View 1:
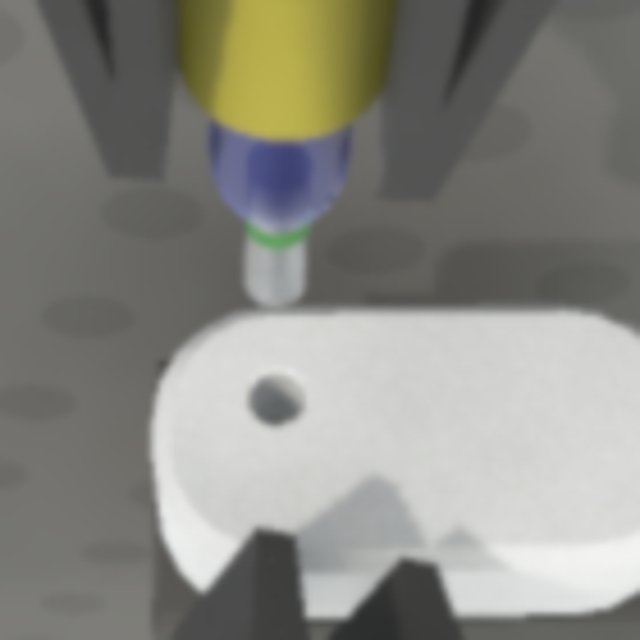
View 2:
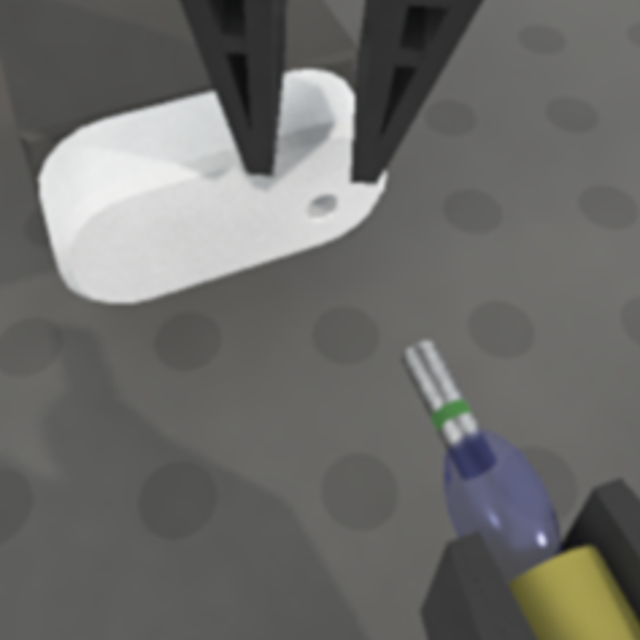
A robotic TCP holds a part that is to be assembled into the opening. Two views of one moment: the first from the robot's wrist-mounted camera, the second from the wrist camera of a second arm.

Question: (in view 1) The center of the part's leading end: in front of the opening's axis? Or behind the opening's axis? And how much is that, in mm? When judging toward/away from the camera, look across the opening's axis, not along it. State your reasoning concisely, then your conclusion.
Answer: View 1: tip at (274, 281), opening at (277, 397)
View 2: tip at (417, 351), opening at (322, 207)
Let g be the gap along the axis, d the offset away from view 1's camera, and s the offset to the right in view 1
s ≈ -0.4 mm
In view 1 it looks 8.5 mm out along the axis: 0.4 g + 0.91 d = 8.5
In view 2 it looks 20.7 mm out along the axis: 0.8 g + 0.56 d - 0.22 s = 20.7
Solving: g = 27.8 mm, d = -2.9 mm
Final answer: 2.9 mm in front
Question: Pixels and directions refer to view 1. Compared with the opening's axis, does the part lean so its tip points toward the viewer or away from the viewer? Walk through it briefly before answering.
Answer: Tip at (274, 281)
30 mm back along its center line: (285, 24)
If it were straight, that would be at (279, 51)
The difference has a component of 27.1 px away from the viewer
At about 13.34 px/mm, that's 27.1 / 13.34 = 2.0 mm
Its tail end leans asin(2.0 / 30) = 4° that way, so its tip points toward the viewer
Final answer: toward
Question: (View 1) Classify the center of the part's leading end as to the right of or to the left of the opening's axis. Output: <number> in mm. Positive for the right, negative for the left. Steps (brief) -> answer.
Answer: Tip at (274, 281), opening at (277, 397)
Gap along the axis ≈ 28.1 mm
Pushed straight in, it lands at (271, 431)
Its miss has a component of 4.8 px to the left
Scale that way ≈ 11.34 px/mm
Offset = 4.8 / 11.34 = 0.4 mm
Final answer: -0.4
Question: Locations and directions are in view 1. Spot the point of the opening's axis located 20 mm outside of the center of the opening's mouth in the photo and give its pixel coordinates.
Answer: (280, 293)
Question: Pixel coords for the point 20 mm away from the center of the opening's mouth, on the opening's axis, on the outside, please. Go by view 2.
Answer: (382, 315)
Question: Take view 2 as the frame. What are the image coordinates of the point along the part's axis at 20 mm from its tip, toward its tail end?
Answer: (501, 511)
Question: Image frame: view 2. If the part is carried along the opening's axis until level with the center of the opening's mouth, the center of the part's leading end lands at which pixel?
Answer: (326, 192)
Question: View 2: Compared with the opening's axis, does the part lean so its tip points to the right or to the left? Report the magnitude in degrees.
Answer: 2° right
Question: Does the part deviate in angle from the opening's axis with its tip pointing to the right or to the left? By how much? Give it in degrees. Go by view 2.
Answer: 2° right
